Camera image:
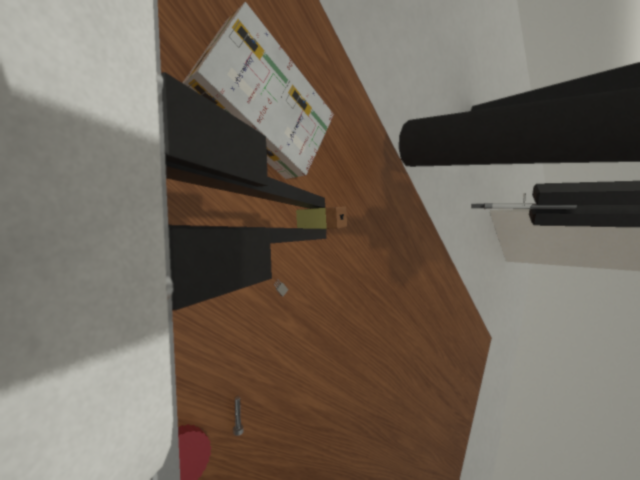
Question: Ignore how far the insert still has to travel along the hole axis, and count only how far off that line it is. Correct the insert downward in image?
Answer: Yes

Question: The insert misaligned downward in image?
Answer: No

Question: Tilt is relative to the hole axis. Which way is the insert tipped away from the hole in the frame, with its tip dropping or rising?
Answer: rising

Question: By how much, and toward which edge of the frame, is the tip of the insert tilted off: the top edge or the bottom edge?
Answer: 4° toward the top edge

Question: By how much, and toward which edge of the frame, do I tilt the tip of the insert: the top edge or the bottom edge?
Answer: 4° toward the bottom edge
